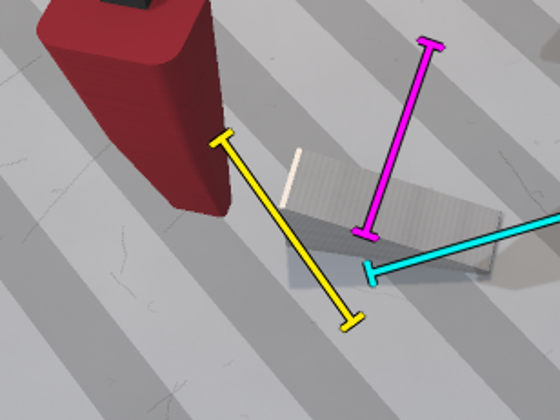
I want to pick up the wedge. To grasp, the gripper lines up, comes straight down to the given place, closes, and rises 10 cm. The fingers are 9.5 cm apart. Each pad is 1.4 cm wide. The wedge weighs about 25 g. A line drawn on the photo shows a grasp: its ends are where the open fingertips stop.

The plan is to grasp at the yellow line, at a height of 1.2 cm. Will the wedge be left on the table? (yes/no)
yes
